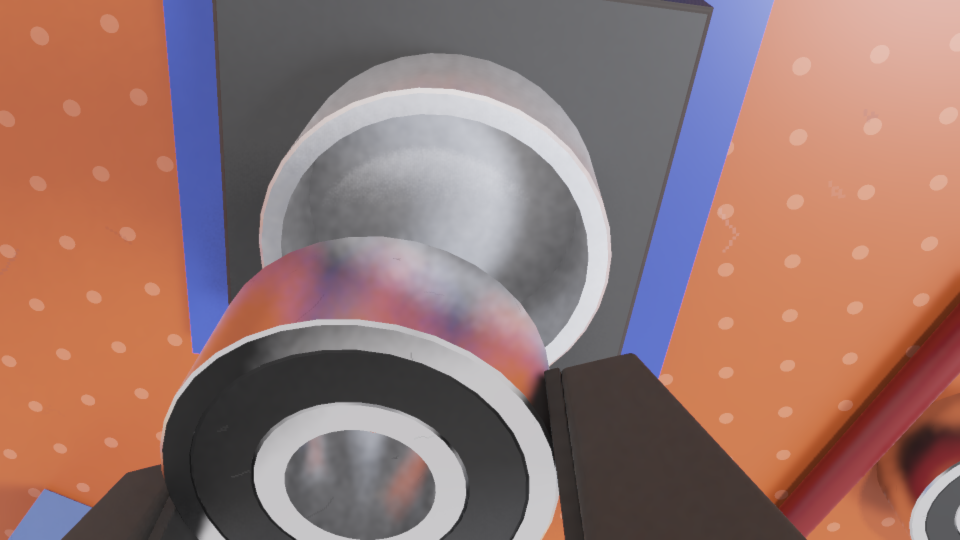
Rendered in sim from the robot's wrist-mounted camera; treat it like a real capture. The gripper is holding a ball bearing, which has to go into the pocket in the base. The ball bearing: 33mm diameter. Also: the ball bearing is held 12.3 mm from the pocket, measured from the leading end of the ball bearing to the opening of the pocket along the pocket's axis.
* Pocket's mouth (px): [434, 263]
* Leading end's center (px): [382, 385]
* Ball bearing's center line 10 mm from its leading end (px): [366, 457]
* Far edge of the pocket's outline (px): [410, 381]
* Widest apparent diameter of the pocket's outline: 308 px
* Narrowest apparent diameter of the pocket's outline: 267 px
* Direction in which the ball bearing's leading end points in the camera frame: [0.02, -0.49, 0.87]
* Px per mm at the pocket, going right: 9.2
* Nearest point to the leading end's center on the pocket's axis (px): [424, 326]
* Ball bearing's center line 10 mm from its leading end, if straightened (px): [366, 457]
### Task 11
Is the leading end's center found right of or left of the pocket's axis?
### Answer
Left
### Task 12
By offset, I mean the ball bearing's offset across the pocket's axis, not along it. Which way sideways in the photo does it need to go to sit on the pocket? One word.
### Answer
right
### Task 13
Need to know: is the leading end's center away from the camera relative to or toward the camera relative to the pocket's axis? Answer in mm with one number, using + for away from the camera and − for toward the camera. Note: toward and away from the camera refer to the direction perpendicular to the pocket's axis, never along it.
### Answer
7.8
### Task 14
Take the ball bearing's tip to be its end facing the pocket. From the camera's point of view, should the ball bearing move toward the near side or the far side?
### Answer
Toward the near side.
